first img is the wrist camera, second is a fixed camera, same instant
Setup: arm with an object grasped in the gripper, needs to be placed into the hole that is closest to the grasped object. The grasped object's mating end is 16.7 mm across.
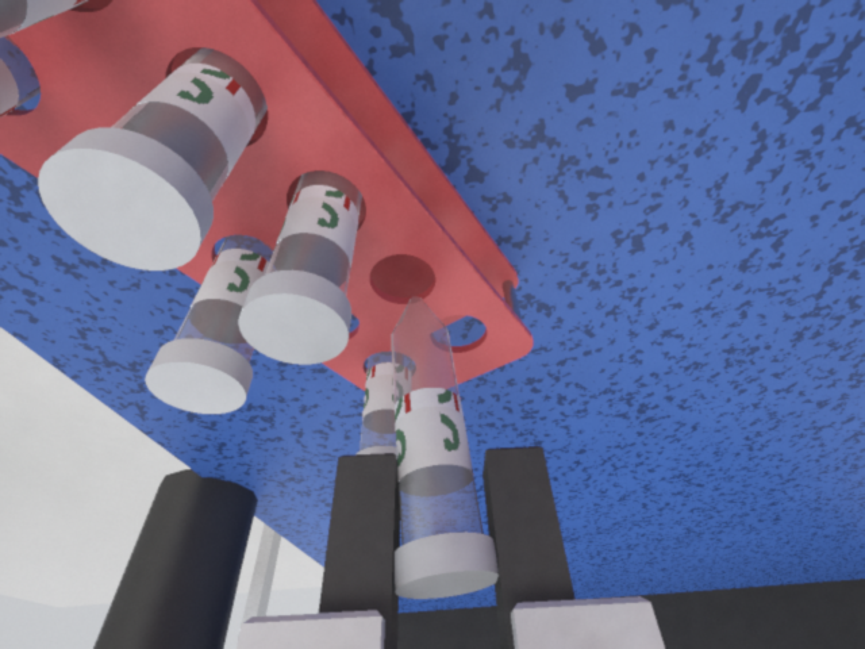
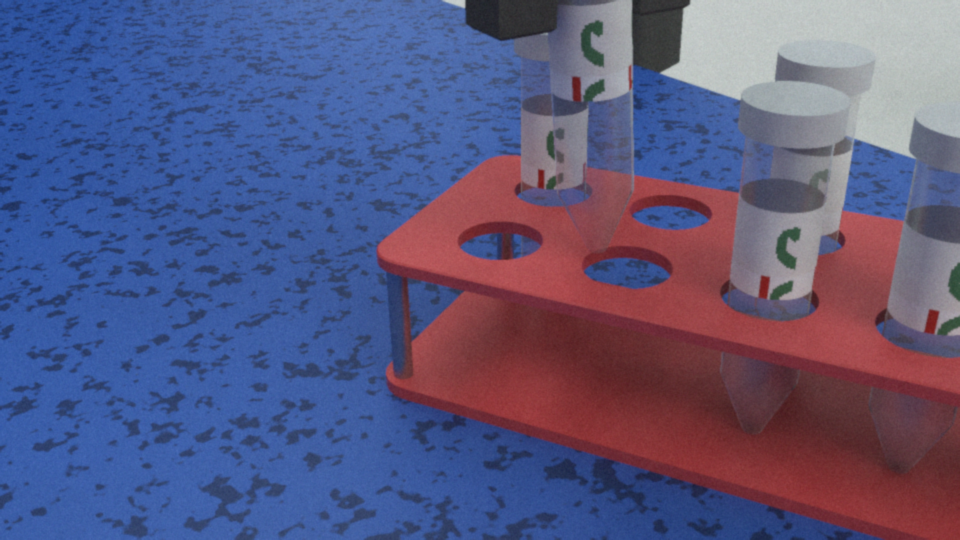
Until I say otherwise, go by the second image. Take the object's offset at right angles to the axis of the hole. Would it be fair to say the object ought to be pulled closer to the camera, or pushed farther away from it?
pulled

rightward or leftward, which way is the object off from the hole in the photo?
leftward

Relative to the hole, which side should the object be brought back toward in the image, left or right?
Right

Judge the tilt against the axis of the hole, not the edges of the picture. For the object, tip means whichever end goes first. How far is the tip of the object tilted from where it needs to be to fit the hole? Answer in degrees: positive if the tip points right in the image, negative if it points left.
+3.5°

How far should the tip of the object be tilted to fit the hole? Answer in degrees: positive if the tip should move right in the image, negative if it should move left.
-3.5°

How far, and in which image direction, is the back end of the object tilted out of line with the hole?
3.5° to the left

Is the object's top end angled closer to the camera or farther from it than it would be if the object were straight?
It's angled closer to the camera.

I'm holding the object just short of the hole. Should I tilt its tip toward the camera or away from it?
Toward the camera.

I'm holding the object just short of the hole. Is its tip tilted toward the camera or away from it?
Away from the camera.
